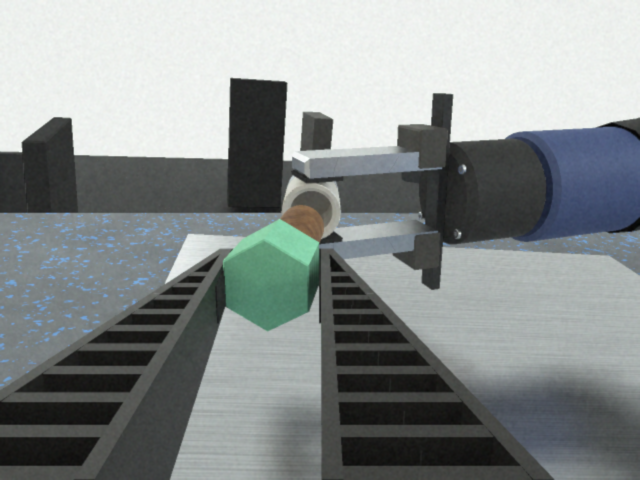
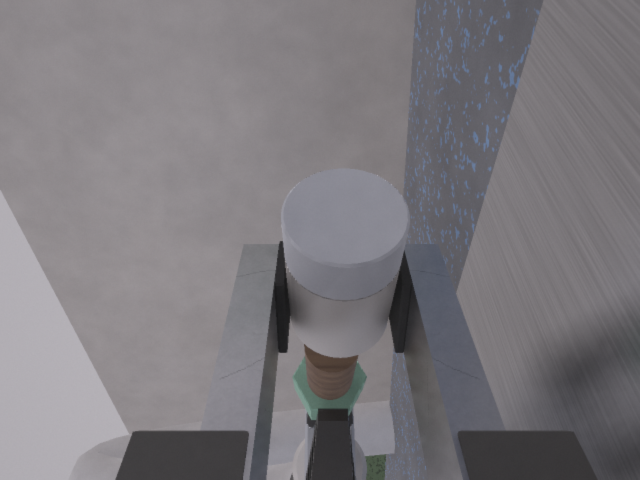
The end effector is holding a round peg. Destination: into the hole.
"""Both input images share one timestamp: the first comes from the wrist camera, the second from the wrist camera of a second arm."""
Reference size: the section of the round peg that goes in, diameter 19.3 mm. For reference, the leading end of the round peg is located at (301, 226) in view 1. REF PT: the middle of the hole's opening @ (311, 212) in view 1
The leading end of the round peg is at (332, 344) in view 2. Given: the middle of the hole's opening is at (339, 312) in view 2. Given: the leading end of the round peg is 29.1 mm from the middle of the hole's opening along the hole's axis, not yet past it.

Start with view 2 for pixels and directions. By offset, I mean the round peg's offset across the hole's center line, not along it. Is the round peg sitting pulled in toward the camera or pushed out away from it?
Pushed out away from the camera, 3 mm.

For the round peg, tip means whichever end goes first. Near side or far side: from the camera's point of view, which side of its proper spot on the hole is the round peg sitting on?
Far side

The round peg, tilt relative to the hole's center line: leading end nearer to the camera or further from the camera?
nearer
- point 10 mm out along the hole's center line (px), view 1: (310, 218)
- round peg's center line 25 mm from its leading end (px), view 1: (291, 244)
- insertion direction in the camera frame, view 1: [0.00, -0.30, 0.95]
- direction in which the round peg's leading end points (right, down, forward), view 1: [0.14, -0.30, 0.94]
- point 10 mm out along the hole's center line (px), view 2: (338, 328)
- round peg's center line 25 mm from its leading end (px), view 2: (330, 364)
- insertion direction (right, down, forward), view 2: [0.00, -0.60, -0.80]
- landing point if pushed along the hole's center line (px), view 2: (334, 301)
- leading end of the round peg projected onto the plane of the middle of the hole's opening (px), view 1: (303, 209)
